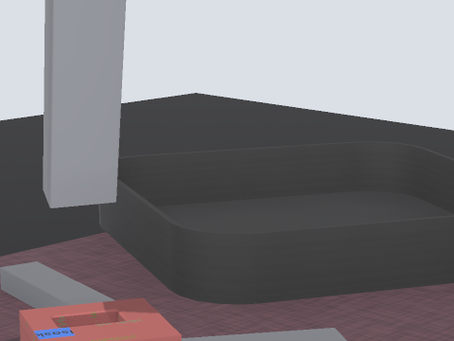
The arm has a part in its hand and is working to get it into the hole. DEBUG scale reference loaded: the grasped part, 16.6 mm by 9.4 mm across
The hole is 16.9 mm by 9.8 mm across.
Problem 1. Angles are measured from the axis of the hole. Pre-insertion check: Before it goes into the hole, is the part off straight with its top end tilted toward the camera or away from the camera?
Its top end is tilted 19.9° toward the camera.

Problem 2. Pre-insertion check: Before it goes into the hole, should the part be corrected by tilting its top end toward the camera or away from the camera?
Its top end should be tilted 19.9° away from the camera.

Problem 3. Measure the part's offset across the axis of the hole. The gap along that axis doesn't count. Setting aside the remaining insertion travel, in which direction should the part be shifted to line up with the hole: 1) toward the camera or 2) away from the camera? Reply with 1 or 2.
1

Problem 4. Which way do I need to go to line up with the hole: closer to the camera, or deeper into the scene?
Closer to the camera.

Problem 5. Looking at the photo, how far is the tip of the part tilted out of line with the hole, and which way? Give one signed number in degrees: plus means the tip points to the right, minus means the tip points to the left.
-2.9°

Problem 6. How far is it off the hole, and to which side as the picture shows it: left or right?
1 mm to the left

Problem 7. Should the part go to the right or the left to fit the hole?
It should go to the right.

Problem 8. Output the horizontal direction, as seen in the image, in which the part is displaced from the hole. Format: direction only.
left
